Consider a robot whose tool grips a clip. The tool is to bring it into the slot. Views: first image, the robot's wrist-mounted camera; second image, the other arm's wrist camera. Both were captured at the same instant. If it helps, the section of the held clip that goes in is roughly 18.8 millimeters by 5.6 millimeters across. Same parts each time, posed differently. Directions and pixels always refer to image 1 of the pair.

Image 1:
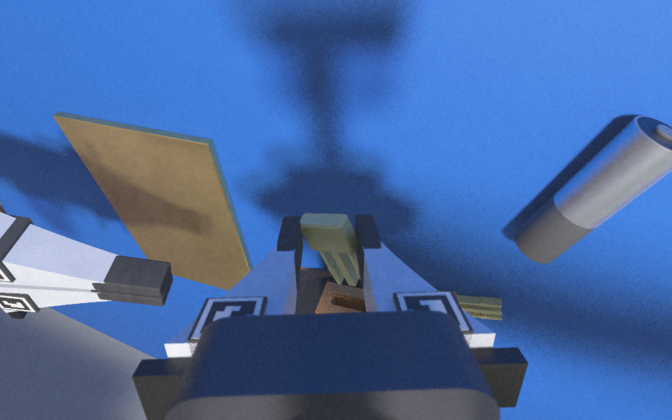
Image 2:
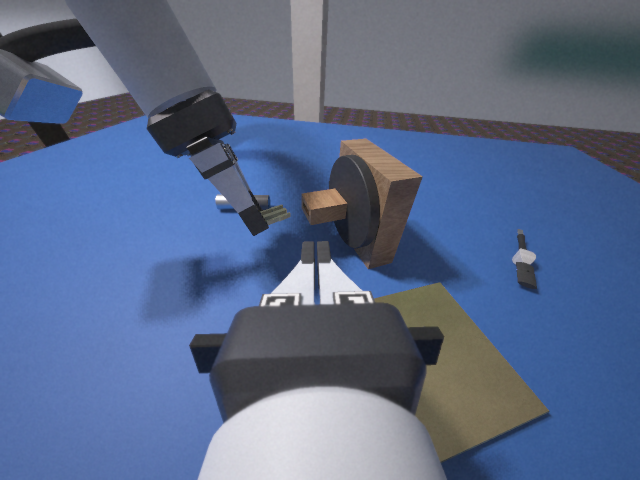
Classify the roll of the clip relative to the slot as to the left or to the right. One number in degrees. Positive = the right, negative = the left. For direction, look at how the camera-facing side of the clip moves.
-6
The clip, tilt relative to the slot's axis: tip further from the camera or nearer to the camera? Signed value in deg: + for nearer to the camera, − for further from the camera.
5
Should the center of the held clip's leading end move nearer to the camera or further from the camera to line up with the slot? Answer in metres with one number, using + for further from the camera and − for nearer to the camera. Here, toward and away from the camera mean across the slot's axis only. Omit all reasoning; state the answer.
0.001
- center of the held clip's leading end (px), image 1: [354, 281]
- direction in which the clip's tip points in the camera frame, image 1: [0.35, 0.71, 0.61]
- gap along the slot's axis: 0.021 m

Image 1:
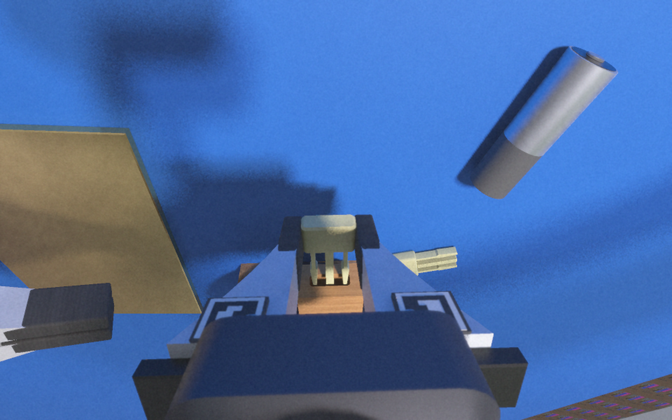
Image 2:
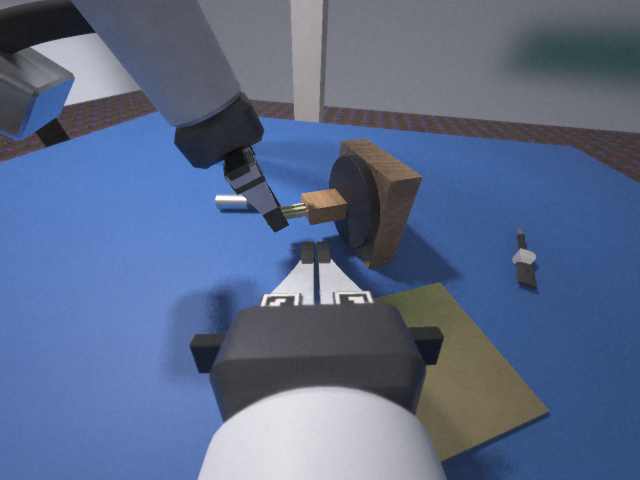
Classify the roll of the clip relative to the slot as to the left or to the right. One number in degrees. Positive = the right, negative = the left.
0
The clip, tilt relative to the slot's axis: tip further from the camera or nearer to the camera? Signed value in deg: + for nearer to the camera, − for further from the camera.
0
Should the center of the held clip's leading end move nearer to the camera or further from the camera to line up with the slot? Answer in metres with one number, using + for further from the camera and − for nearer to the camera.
0.000
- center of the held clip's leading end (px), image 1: [329, 279]
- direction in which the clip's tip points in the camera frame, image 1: [0.00, 0.69, 0.72]
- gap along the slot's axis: 0.000 m

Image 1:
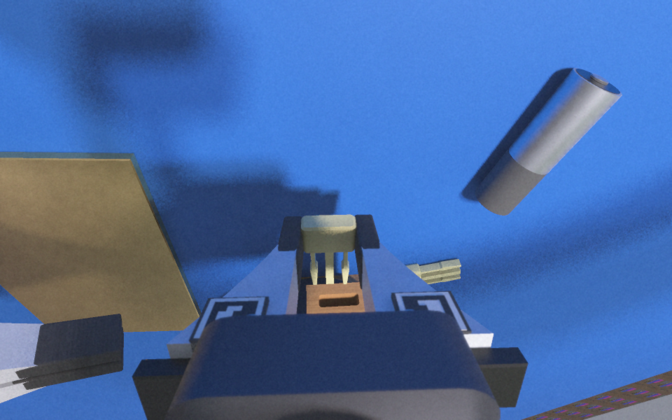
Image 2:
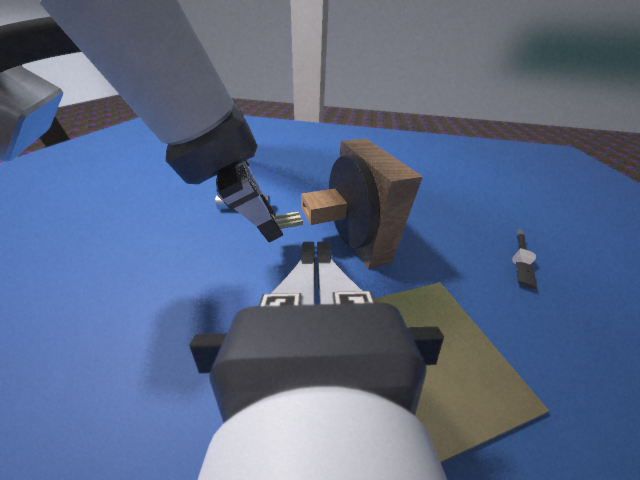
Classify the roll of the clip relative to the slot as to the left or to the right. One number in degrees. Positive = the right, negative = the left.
-2
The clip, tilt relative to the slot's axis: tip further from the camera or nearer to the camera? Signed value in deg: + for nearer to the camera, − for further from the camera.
0
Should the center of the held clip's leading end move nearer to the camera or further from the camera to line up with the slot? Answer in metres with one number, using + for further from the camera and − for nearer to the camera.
-0.007
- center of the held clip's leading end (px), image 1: [329, 279]
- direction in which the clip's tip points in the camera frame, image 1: [0.00, 0.69, 0.72]
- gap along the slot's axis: 0.007 m

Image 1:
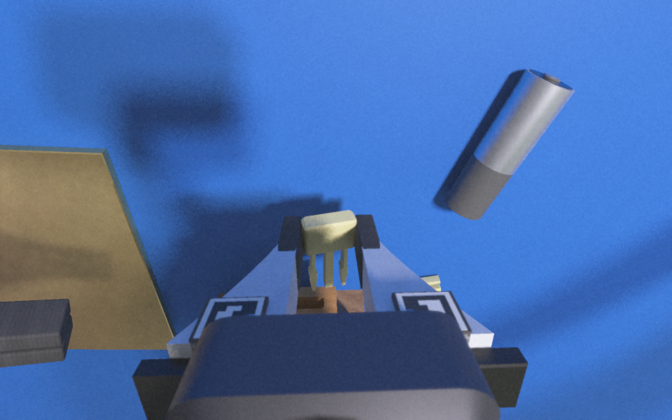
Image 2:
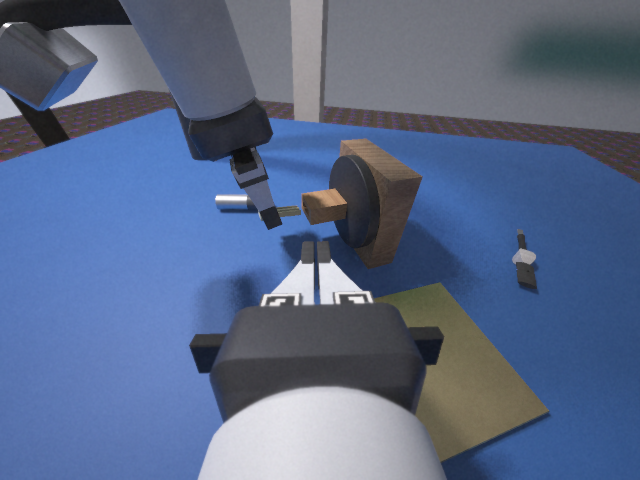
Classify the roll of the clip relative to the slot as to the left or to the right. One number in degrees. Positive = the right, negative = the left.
13
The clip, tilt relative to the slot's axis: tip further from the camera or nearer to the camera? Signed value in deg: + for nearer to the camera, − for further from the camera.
-3
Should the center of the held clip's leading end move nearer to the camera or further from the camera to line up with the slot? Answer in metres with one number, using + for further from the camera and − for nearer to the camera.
-0.007
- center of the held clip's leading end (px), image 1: [327, 283]
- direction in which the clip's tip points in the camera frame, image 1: [-0.02, 0.75, 0.66]
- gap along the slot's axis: 0.004 m

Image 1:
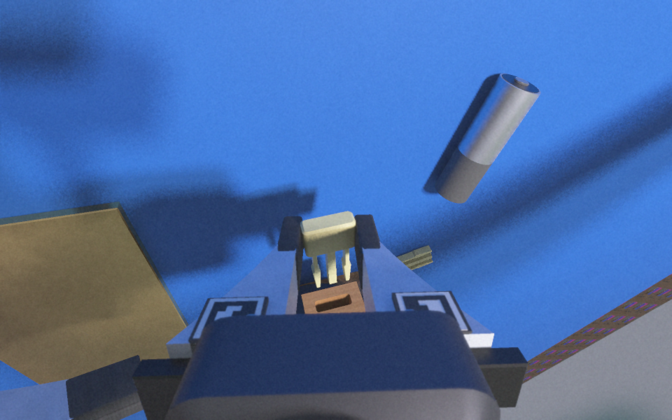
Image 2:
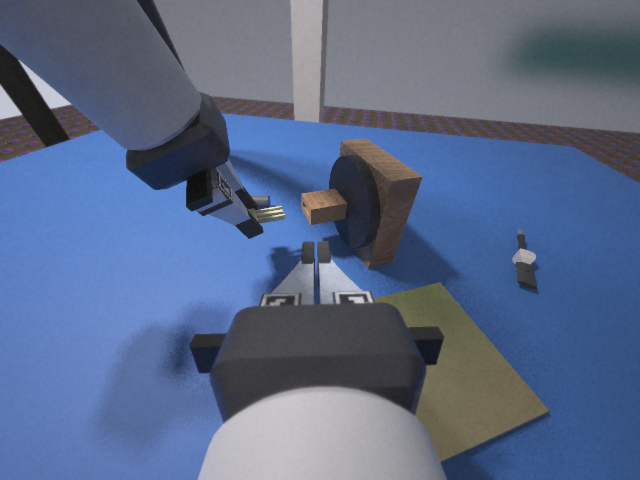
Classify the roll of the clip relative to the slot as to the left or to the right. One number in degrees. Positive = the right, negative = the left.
0
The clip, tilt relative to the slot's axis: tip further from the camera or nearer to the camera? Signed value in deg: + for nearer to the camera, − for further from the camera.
0
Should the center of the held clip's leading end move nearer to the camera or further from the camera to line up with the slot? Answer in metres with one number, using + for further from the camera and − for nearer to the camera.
0.001
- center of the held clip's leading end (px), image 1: [331, 279]
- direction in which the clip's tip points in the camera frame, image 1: [0.03, 0.68, 0.73]
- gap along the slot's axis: 0.025 m
